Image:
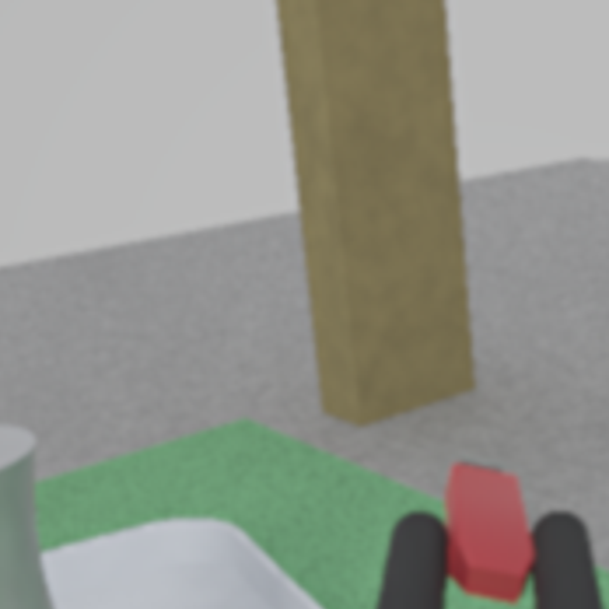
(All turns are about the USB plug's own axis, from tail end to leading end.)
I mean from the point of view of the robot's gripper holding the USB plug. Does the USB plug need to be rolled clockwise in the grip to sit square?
no
